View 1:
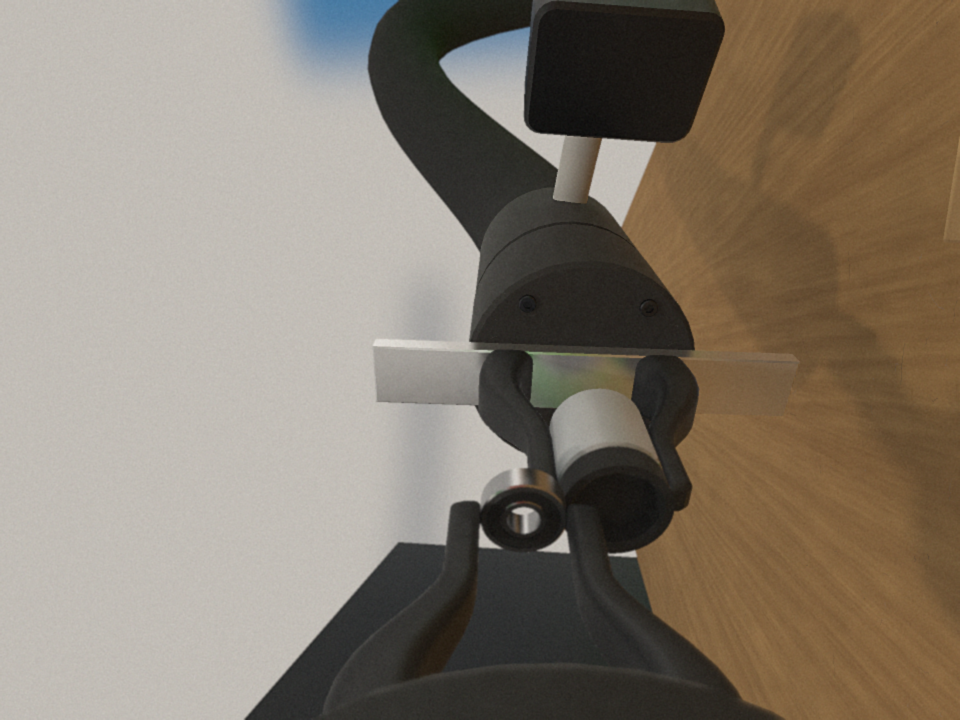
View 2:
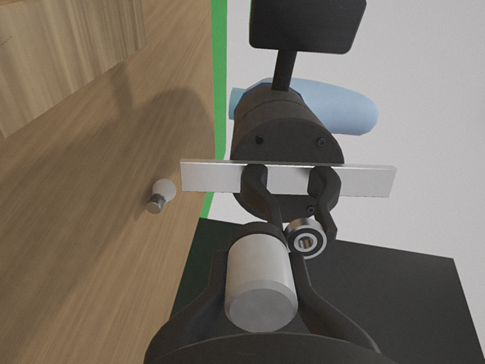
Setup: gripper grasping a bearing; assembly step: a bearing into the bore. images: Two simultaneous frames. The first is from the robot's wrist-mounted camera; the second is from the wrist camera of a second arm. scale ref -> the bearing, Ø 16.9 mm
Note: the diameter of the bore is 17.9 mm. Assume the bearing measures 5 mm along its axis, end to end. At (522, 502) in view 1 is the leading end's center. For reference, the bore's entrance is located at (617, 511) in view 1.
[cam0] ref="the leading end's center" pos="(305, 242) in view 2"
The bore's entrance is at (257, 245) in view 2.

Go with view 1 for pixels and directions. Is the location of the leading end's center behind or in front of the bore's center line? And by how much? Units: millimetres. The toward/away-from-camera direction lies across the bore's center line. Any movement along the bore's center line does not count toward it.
6 mm in front
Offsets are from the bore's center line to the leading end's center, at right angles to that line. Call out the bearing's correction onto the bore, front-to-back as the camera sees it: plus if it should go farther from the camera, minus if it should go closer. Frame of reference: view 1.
+6 mm
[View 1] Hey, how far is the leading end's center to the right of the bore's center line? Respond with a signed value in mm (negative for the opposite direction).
-18
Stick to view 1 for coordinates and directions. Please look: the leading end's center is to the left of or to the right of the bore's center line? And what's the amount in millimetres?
18 mm left
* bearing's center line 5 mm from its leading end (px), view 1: (523, 519)
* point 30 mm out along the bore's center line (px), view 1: (651, 640)
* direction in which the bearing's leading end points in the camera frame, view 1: [0.02, -0.45, 0.89]
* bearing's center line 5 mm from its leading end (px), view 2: (303, 235)
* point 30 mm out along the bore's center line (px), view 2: (254, 206)
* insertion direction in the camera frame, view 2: [0.01, 0.45, -0.89]
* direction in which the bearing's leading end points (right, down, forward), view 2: [0.01, 0.45, -0.89]
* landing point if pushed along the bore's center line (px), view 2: (305, 242)
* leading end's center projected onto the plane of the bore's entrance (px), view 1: (522, 501)
